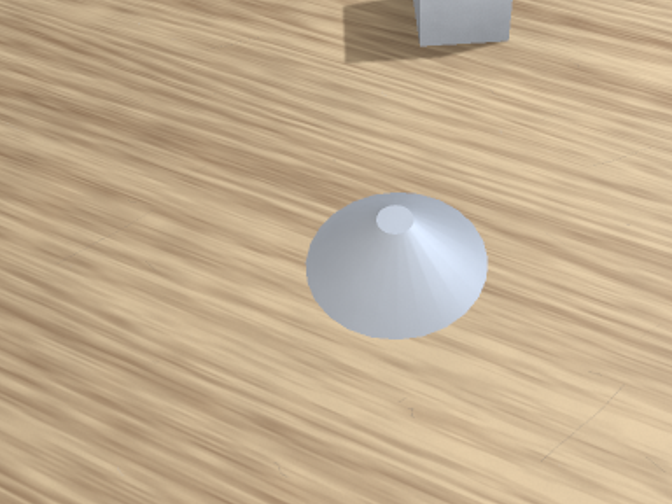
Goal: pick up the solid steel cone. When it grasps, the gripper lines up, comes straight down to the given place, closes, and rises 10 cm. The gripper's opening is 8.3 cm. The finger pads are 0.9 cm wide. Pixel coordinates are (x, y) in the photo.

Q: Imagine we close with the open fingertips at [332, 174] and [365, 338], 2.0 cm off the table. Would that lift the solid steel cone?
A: No.
